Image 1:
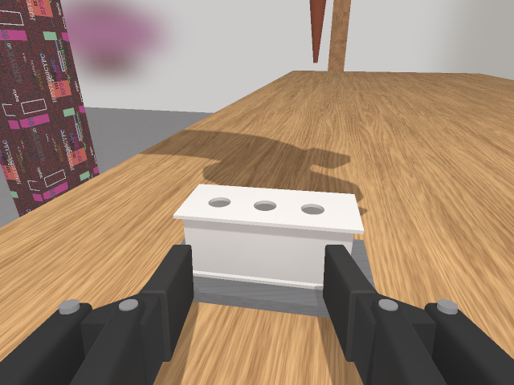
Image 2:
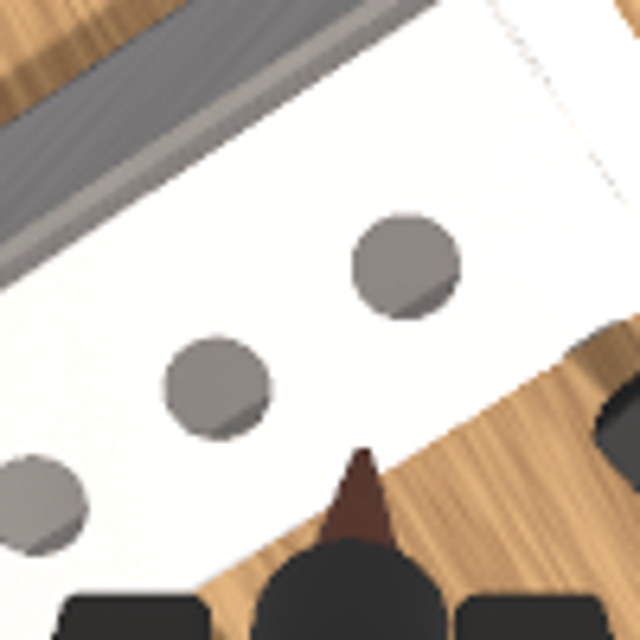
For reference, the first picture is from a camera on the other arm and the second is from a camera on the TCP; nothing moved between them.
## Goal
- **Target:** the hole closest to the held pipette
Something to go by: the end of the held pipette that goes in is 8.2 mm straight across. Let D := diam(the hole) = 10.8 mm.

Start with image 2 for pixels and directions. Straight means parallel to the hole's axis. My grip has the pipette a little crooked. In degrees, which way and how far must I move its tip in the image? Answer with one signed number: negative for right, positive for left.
2°
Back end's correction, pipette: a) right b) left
a
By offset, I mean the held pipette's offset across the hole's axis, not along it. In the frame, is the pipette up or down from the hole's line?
It's up from the line in the frame.
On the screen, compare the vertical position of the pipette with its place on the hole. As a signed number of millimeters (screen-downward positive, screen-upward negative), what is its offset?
-1.3 mm
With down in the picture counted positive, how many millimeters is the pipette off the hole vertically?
-1.3 mm
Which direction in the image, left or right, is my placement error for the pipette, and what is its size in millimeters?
Left, 5.0 mm
